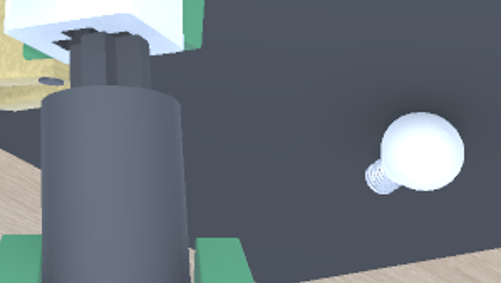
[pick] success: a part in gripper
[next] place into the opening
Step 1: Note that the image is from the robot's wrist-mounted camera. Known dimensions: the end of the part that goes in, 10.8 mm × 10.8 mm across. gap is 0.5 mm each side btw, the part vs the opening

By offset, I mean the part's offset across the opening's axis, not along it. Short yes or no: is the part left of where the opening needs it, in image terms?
No

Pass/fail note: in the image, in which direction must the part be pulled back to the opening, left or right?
Left

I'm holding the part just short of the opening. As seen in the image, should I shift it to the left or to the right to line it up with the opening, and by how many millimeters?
To the left, 1.8 mm

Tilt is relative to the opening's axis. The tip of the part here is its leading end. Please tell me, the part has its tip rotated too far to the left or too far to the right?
Too far to the left.

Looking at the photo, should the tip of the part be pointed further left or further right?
It should be pointed further right.

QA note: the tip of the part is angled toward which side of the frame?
Left
